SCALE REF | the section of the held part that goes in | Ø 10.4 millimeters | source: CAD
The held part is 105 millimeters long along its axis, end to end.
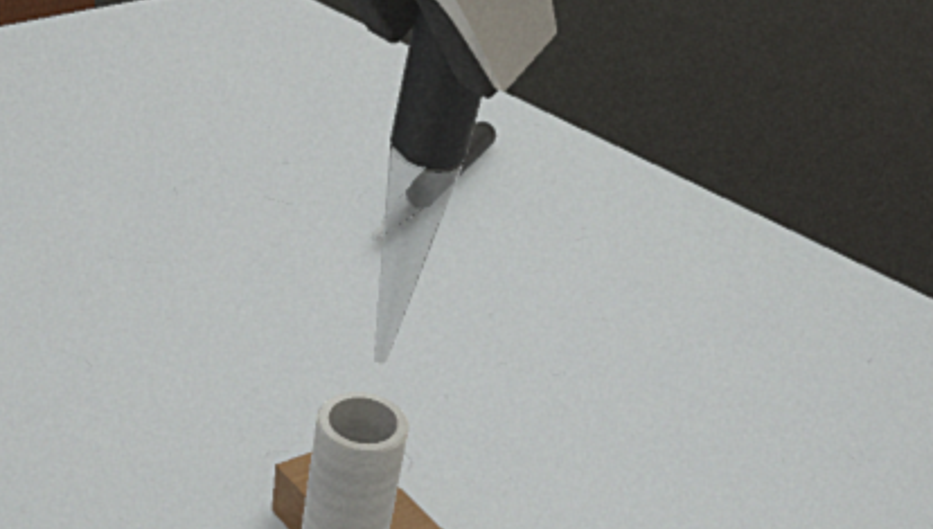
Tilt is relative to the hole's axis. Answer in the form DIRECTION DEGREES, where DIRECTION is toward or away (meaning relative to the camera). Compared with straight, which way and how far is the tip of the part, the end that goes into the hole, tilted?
away 2

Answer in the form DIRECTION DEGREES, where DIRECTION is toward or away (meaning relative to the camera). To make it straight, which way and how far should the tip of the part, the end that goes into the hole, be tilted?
toward 2

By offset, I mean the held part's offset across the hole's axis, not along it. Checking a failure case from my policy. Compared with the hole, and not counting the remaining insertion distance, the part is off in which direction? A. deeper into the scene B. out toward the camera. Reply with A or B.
A

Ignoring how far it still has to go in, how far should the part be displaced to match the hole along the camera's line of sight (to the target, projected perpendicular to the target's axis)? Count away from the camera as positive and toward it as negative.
-1 mm

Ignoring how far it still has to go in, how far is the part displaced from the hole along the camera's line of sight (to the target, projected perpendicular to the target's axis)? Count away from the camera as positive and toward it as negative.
+1 mm

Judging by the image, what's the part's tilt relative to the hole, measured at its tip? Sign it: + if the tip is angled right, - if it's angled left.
-2°

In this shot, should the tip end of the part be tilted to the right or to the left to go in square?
It should be tilted to the right.

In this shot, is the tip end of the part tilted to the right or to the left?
It's tilted to the left.

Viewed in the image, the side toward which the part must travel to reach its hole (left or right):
Left

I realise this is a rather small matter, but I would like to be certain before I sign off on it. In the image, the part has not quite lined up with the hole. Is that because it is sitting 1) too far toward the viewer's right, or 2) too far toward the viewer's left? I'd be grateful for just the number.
1
